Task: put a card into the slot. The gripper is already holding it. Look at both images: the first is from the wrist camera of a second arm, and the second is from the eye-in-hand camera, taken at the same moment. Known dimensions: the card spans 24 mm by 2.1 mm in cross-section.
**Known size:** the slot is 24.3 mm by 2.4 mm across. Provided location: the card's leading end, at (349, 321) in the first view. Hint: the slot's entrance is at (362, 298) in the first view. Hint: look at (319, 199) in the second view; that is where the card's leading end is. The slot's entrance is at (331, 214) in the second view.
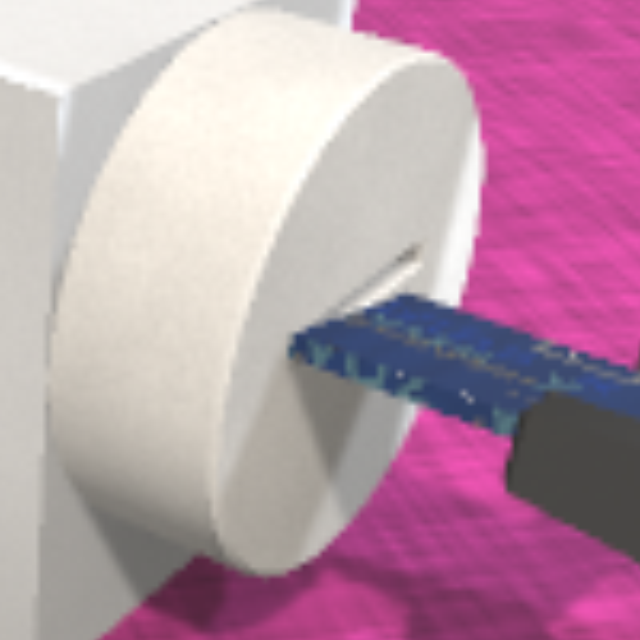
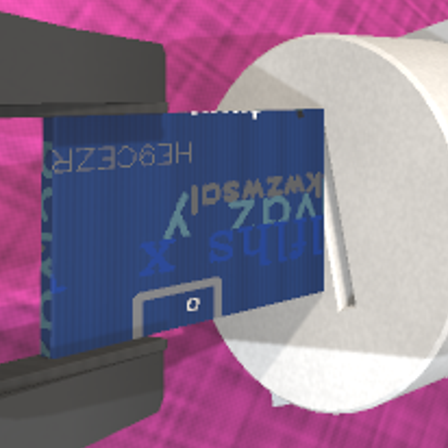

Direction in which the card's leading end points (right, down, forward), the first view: [-0.81, -0.32, 0.49]
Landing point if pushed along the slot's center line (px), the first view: (348, 321)
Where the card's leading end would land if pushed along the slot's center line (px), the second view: (320, 199)
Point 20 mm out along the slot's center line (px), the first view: (571, 371)
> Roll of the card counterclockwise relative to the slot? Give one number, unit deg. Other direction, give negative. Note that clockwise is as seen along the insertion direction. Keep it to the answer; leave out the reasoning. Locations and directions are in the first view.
-14
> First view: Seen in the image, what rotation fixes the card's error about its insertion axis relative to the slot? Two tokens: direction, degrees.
anticlockwise 14
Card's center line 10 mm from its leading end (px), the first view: (451, 357)
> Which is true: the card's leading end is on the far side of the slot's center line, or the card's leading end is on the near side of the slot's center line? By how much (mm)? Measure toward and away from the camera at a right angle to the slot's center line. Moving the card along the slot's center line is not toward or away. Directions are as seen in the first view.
1.4 mm to the near side
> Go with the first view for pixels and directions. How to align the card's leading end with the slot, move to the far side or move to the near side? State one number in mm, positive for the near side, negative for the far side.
-1.4
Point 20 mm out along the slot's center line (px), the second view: (180, 238)
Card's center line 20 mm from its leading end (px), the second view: (167, 220)
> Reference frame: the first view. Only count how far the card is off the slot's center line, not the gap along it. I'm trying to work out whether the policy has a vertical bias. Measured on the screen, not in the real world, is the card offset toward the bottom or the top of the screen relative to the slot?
Bottom
